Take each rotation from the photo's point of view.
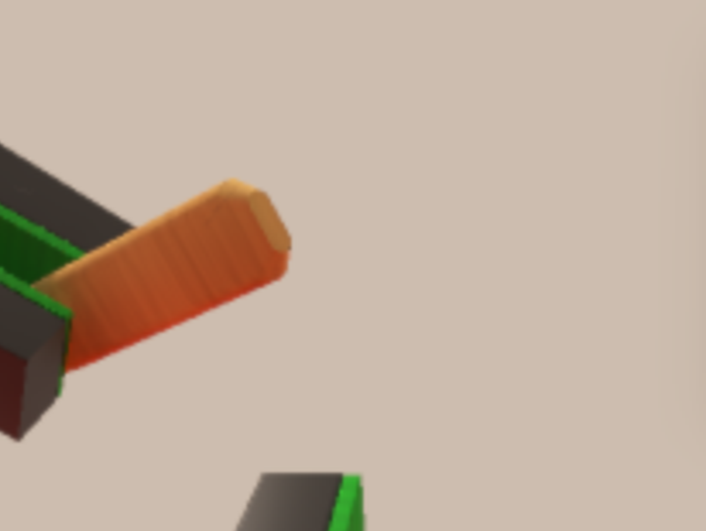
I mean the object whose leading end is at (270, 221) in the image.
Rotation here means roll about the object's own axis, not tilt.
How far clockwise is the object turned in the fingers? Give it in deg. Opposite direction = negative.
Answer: +15
